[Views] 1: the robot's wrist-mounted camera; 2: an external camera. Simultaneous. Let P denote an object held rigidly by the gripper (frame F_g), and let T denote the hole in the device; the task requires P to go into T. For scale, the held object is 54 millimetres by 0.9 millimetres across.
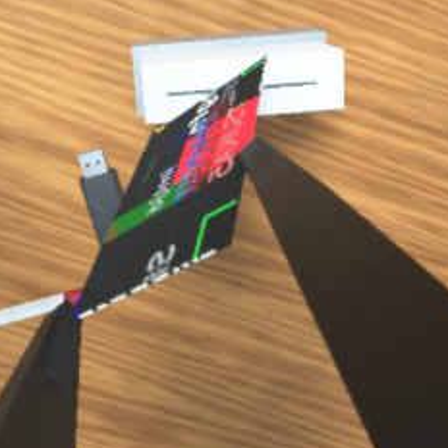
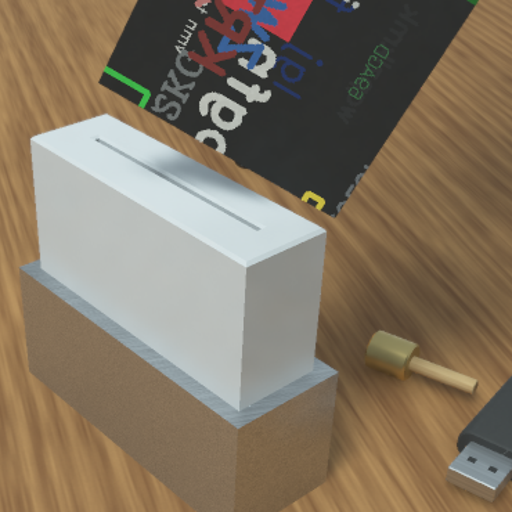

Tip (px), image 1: (205, 98)
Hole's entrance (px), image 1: (241, 89)
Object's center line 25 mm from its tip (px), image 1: (191, 139)
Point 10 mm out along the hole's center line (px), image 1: (246, 93)
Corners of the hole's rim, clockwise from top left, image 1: (169, 93), (314, 81), (314, 85), (169, 97)
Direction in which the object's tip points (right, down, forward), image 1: [0.25, -0.56, 0.79]
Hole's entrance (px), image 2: (171, 178)
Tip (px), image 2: (218, 151)
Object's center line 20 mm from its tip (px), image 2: (267, 64)
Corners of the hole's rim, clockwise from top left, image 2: (95, 138), (101, 137), (259, 224), (254, 227)
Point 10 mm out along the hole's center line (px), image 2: (172, 135)
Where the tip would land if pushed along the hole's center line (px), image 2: (216, 203)
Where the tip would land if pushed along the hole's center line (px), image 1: (202, 92)
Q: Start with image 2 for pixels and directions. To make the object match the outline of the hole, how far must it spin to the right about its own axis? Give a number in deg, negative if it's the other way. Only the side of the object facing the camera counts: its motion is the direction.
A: -38
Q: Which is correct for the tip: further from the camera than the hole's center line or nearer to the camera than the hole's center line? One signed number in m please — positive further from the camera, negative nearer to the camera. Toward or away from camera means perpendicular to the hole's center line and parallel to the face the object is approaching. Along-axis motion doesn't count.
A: -0.0109
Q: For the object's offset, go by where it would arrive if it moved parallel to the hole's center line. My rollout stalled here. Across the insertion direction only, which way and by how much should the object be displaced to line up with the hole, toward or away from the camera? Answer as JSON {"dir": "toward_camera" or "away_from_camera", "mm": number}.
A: {"dir": "away_from_camera", "mm": 10.9}
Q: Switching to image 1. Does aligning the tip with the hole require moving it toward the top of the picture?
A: Yes
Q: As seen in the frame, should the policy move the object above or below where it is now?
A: Above
